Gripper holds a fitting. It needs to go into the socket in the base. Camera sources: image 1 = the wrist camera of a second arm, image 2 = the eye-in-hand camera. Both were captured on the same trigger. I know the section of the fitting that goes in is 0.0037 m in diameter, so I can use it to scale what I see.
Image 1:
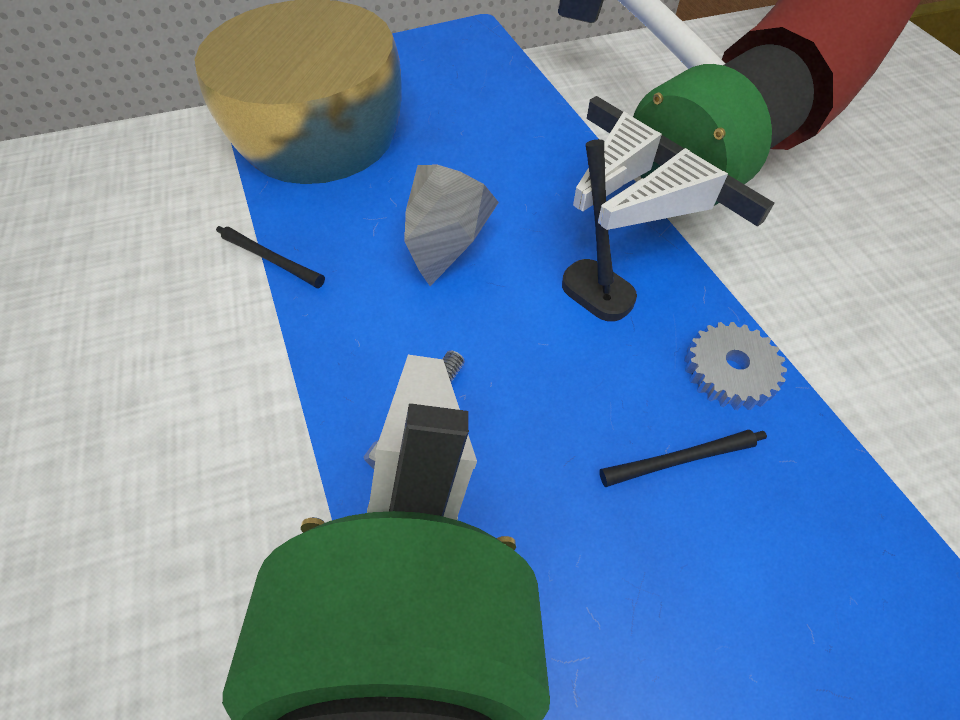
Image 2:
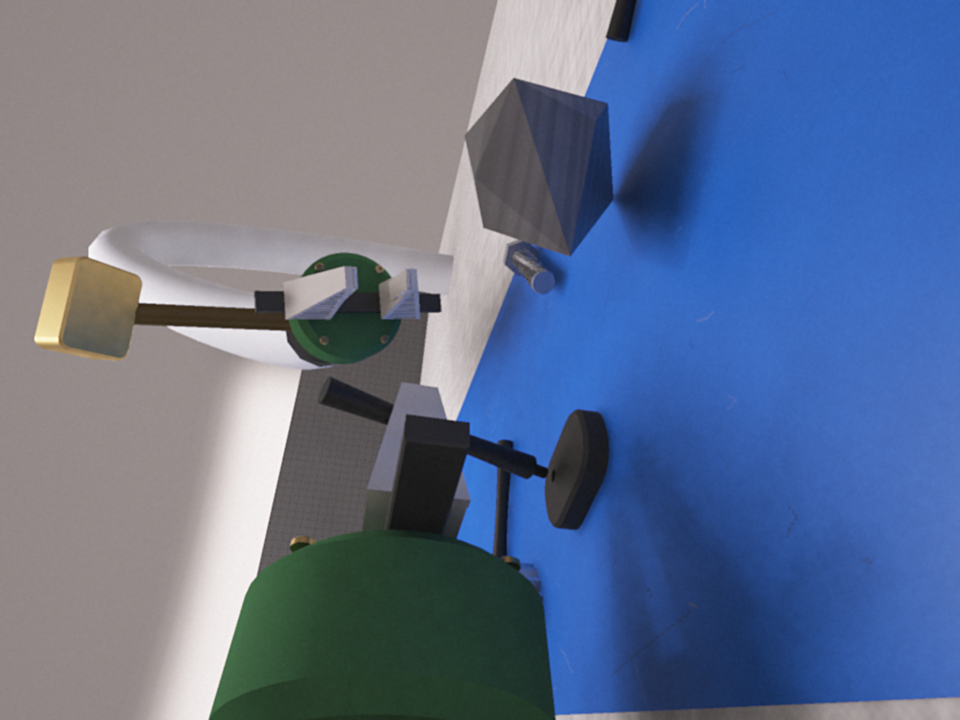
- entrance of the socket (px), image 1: (606, 297)
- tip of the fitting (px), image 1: (606, 291)
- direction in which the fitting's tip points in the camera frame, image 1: [0.21, 0.76, 0.61]
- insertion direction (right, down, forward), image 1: [0.01, 0.55, 0.84]
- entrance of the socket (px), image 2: (553, 475)
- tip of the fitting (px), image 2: (544, 473)
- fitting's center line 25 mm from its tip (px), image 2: (478, 448)
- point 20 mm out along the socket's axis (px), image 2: (491, 468)
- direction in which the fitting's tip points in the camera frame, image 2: [0.83, 0.38, 0.40]
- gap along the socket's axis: 3 mm
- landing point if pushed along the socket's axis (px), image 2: (554, 474)
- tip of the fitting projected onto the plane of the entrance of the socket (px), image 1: (605, 295)

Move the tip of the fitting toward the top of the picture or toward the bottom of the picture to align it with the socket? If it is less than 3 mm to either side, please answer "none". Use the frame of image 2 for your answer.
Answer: none

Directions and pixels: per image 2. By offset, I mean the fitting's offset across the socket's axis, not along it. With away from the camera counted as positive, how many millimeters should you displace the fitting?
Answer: 1 mm

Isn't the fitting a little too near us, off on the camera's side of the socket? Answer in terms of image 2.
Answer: Yes

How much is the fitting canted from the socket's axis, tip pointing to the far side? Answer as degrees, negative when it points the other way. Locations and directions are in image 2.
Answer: 18

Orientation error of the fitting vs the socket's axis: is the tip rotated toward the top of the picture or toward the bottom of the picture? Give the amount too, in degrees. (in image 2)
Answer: 11° down

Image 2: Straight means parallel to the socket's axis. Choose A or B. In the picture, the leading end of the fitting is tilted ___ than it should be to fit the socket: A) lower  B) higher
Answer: A

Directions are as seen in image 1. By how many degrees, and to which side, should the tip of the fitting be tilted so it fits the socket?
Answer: 17° to the left

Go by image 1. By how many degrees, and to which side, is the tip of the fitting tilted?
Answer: 17° to the right

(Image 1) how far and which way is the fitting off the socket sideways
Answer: 1 mm left
